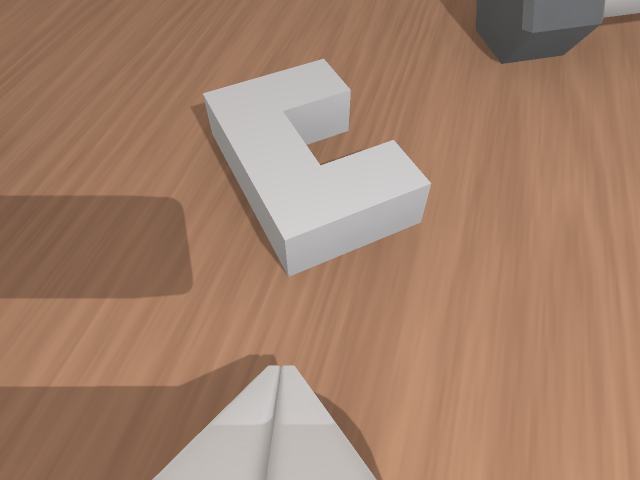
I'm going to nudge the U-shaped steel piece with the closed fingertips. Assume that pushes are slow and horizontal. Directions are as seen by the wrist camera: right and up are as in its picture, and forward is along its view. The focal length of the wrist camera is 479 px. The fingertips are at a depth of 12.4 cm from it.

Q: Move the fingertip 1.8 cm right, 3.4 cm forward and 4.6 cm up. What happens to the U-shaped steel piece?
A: It slides, and turns counterclockwise by about 10° (seen from above).

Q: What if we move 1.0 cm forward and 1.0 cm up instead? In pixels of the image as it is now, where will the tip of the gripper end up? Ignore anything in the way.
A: [284, 330]

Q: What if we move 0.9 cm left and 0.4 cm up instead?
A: [245, 362]
